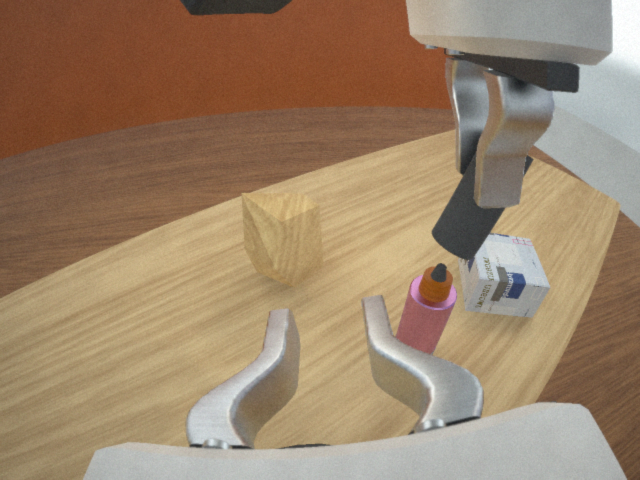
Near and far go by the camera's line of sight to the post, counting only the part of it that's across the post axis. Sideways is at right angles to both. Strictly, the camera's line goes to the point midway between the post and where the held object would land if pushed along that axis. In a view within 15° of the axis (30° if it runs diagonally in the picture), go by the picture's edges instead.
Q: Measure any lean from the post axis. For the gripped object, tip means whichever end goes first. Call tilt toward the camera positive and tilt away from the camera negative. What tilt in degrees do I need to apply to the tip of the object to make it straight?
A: -16°
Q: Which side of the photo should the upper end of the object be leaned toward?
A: The left.
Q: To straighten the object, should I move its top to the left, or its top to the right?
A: Top to the left
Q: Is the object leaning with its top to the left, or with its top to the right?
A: Top to the right
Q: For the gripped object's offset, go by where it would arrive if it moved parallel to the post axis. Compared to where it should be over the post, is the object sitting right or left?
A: right
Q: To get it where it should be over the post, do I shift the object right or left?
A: left
